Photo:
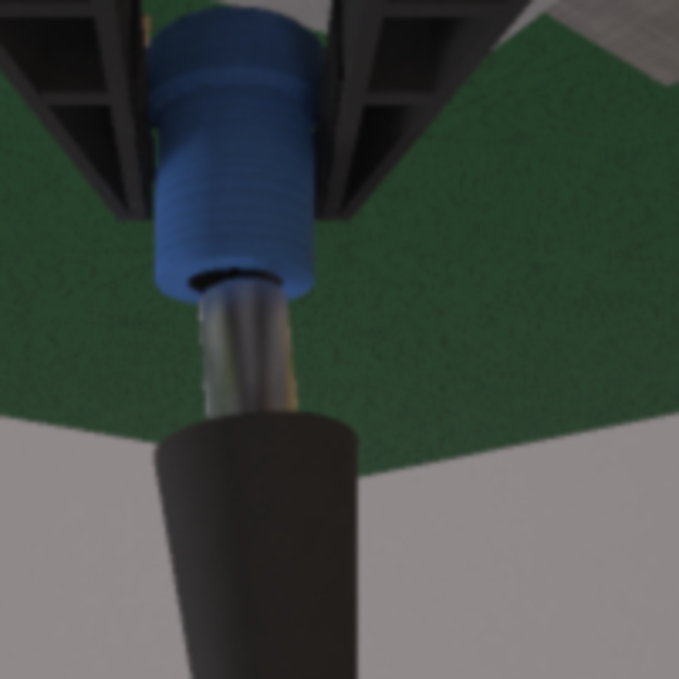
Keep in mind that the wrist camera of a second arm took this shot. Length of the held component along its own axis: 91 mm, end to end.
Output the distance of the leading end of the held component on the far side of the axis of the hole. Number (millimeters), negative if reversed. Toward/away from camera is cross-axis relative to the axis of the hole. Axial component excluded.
-2

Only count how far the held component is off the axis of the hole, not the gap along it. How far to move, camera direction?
2 mm away from the camera.

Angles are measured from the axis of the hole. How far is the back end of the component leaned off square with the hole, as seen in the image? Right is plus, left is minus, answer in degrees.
4.3°

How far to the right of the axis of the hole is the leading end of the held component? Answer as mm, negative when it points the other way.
1

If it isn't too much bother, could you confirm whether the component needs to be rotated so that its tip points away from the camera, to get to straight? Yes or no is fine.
No

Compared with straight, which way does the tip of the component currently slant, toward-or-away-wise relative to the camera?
Away from the camera
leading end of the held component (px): (242, 299)
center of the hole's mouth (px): (234, 283)
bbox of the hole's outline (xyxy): [189, 268, 280, 296]
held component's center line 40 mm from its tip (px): (270, 623)
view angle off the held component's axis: 62.4°
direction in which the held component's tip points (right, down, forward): [-0.07, -0.97, 0.25]
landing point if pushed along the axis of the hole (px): (242, 276)
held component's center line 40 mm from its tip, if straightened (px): (243, 632)
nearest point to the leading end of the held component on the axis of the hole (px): (234, 305)
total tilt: 11.6°
